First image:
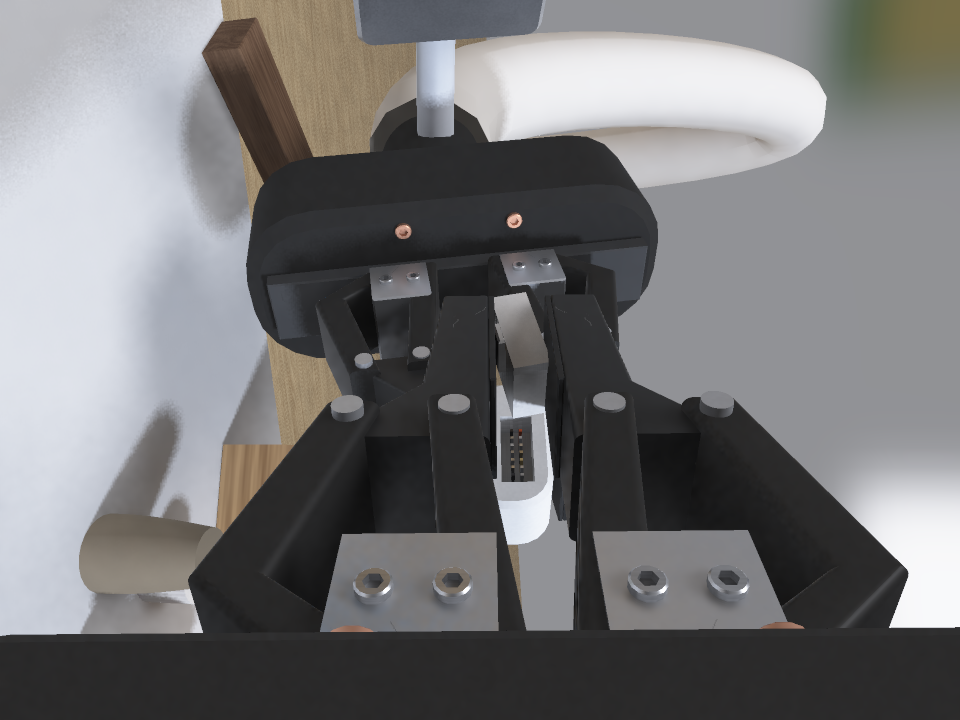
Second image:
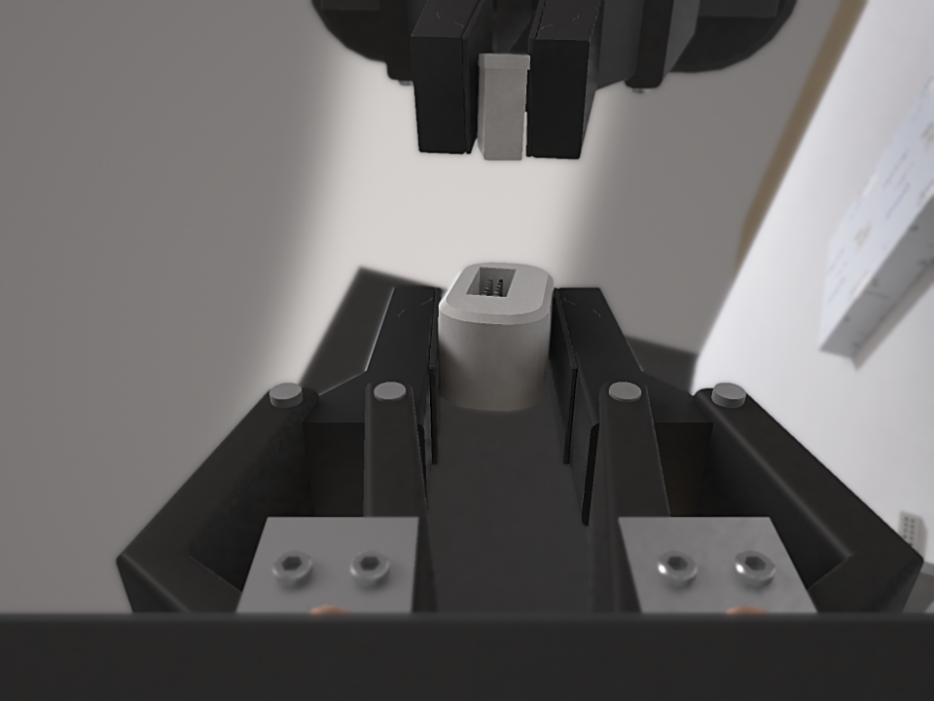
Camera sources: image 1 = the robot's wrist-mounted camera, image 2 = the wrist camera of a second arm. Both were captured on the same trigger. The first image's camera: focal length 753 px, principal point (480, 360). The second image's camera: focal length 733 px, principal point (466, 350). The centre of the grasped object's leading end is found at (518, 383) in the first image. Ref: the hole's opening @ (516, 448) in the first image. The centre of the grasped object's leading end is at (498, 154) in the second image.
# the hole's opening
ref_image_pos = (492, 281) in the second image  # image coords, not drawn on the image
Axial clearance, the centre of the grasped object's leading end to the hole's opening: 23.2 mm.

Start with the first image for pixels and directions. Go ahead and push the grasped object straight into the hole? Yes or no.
No. Roll the grasped object 12 degrees clockwise, as seen from its back end. Then push it straight in.
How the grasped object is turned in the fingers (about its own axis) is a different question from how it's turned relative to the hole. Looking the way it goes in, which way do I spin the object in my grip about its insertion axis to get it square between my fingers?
Clockwise
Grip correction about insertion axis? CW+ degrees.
+12°
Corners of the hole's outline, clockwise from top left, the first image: (500, 416), (531, 416), (535, 481), (501, 482)
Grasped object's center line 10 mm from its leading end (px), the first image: (519, 350)
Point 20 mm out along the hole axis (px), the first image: (518, 392)
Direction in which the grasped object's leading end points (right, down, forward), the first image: [0.02, 0.66, 0.75]
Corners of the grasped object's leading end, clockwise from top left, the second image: (476, 147), (511, 148), (522, 161), (483, 161)
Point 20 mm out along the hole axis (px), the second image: (496, 172)
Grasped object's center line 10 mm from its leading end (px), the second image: (500, 94)
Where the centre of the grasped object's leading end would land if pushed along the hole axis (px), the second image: (493, 280)
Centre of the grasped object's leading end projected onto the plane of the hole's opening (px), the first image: (516, 449)
